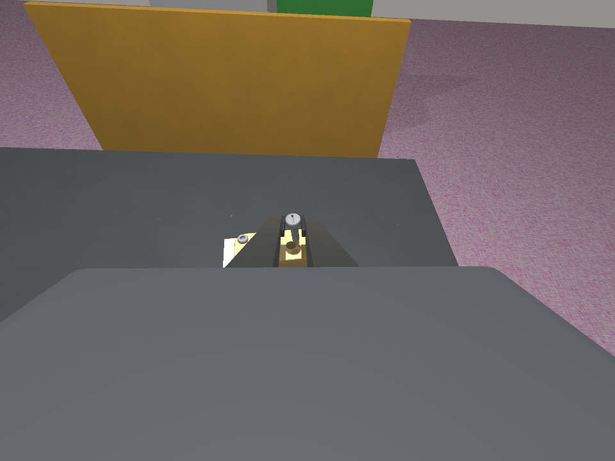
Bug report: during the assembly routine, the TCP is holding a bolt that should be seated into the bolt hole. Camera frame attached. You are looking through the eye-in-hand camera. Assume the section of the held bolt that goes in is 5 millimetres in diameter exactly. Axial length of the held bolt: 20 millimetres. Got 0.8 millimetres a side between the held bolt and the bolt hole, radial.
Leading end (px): (295, 238)
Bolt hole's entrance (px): (291, 245)
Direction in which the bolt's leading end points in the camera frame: [0.06, 0.61, 0.79]
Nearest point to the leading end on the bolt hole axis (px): (291, 242)
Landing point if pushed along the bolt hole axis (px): (295, 241)
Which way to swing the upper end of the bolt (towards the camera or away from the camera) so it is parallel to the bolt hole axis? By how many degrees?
4° away
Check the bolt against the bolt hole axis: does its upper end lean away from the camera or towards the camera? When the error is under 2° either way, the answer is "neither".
Towards
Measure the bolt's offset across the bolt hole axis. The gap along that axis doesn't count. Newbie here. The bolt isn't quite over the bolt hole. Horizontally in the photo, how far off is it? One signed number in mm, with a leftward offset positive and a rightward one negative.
-3.1 mm
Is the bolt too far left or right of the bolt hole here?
right
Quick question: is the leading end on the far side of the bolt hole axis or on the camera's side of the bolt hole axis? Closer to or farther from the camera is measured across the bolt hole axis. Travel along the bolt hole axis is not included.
Far side
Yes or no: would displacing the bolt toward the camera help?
Yes
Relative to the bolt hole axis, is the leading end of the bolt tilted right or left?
Right
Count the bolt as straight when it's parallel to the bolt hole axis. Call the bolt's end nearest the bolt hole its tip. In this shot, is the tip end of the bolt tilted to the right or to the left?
It's tilted to the right.
